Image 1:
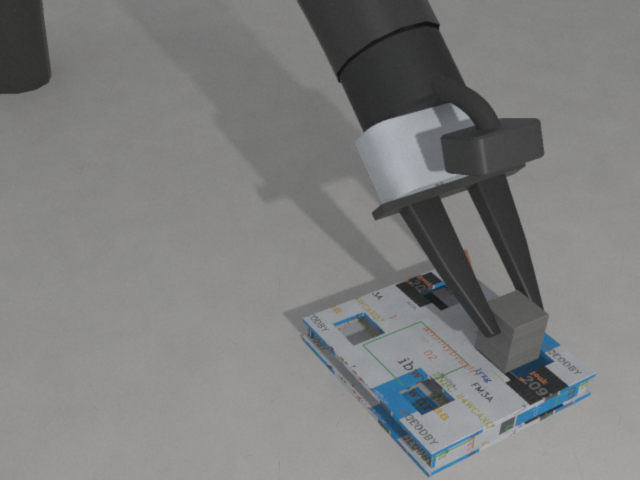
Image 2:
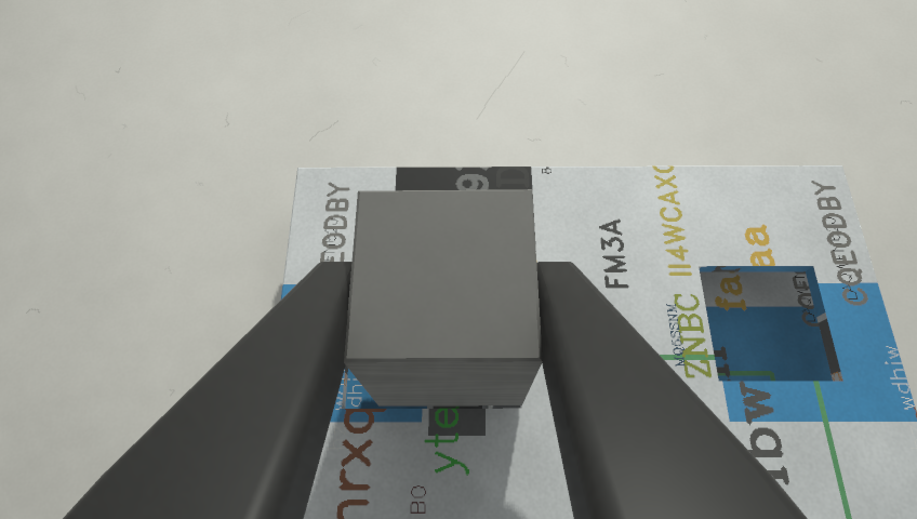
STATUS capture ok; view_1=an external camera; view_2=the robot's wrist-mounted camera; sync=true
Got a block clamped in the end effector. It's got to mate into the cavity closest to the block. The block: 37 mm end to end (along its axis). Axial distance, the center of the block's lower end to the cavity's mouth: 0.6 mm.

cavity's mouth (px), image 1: (514, 354)
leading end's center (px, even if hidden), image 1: (506, 352)
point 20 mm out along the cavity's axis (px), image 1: (519, 330)
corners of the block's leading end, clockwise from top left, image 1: (475, 347), (507, 333), (537, 358), (504, 373)
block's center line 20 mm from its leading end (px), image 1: (511, 329)
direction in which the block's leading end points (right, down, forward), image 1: [-0.05, 0.82, 0.57]
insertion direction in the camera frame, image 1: [-0.03, 0.83, 0.56]
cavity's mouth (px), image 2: (433, 321)
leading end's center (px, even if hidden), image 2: (450, 337)
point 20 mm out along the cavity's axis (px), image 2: (428, 290)
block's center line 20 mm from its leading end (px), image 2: (447, 305)
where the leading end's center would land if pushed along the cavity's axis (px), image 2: (450, 337)
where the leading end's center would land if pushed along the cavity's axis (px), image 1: (506, 353)
